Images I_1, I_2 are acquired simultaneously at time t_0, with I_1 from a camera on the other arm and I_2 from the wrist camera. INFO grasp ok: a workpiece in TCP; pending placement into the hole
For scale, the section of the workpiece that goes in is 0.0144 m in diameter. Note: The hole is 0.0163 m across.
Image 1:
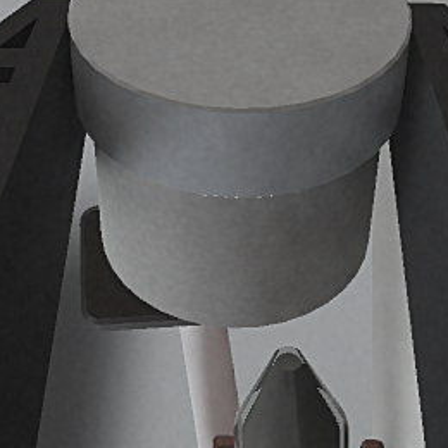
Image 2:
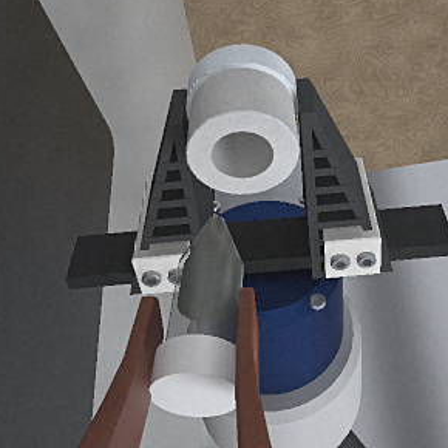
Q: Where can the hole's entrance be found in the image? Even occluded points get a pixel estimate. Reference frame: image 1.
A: [235, 224]

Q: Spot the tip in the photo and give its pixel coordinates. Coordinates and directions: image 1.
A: [288, 358]

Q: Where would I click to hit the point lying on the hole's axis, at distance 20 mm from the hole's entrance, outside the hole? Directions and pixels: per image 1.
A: [232, 343]

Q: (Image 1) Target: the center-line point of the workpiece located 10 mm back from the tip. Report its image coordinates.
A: [290, 413]

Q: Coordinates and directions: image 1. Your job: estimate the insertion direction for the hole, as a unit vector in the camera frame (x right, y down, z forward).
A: [0.00, -0.83, -0.56]

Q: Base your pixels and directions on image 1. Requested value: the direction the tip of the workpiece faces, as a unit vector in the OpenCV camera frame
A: [-0.07, -0.85, -0.53]

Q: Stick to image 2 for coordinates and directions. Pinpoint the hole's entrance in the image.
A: [242, 155]

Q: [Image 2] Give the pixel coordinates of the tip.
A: [216, 220]

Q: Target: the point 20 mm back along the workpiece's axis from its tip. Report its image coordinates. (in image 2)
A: [207, 295]

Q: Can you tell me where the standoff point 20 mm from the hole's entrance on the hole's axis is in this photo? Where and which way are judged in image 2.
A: [242, 213]

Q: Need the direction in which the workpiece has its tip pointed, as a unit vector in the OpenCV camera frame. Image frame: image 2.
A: [0.02, -0.61, 0.79]

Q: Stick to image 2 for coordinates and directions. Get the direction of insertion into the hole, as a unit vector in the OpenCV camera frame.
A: [-0.05, -0.58, 0.82]

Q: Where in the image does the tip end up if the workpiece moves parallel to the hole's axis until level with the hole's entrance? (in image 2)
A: [219, 167]

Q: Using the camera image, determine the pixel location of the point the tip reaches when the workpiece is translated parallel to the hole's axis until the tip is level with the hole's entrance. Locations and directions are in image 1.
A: [295, 248]

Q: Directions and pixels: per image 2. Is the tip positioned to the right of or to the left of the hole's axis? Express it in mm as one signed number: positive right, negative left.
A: -6.1

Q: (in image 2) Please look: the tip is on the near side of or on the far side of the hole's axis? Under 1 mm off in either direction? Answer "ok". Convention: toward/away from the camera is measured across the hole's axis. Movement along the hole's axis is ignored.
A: far side

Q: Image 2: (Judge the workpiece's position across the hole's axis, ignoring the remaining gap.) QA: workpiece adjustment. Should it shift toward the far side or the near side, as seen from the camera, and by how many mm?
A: Near side, 4.2 mm

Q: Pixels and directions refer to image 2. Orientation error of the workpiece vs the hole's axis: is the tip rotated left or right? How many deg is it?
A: 4° right

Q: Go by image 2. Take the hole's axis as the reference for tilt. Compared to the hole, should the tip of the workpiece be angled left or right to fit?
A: Left.

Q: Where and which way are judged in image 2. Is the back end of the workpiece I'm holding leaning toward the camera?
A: No.

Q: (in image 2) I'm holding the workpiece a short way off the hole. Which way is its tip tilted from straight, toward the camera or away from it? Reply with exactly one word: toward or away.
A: toward

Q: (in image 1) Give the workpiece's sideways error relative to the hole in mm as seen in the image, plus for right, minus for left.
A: +6.7 mm

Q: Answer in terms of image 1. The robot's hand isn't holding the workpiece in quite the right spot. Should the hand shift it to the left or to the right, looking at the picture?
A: It should shift it to the left.

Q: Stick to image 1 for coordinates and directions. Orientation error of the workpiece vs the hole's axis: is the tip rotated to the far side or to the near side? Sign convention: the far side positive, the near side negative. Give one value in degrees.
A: 2

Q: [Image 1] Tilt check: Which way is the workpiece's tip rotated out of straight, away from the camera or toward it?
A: The tip is rotated 2° away from the camera.
